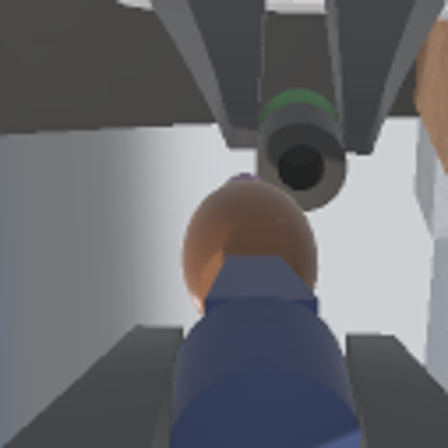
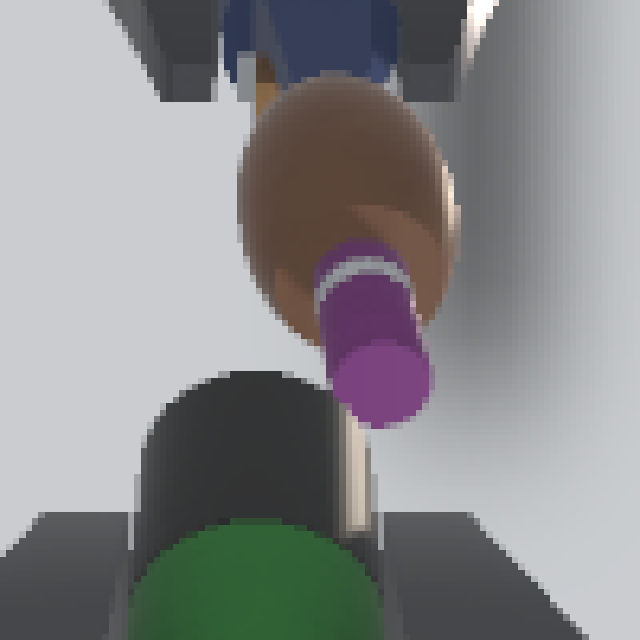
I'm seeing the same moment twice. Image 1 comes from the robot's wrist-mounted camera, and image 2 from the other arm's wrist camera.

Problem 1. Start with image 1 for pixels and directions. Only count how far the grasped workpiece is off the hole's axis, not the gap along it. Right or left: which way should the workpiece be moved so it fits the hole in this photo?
right
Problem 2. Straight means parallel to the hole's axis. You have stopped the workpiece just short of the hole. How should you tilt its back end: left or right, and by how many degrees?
Left, 3°
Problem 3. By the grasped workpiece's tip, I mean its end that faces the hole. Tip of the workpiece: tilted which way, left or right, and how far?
3° to the left
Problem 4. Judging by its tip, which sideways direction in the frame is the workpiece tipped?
Left
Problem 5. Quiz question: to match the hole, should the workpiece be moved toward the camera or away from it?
Toward it
